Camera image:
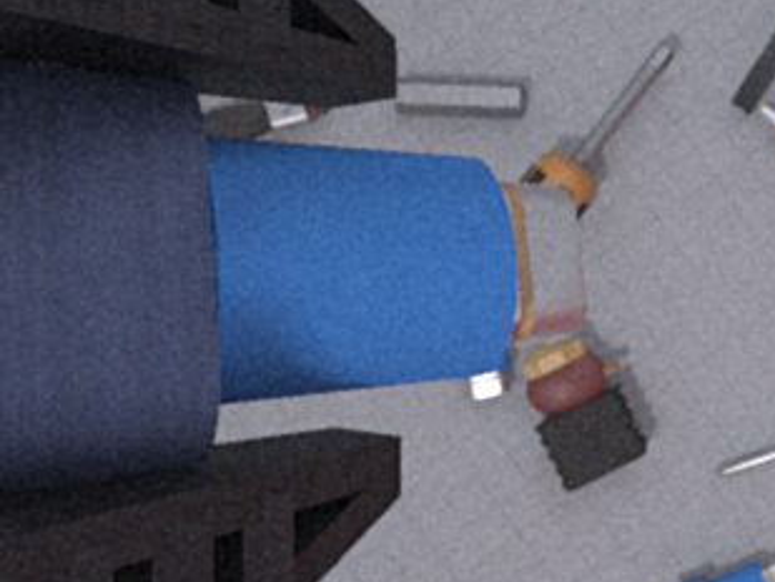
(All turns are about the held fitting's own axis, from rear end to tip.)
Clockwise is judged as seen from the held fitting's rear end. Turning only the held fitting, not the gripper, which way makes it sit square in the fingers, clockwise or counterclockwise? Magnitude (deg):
clockwise, 10.4°
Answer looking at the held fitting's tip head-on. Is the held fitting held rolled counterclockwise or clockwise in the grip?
clockwise
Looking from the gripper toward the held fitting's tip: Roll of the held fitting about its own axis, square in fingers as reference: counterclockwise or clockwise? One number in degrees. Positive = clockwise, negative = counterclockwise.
-10.4
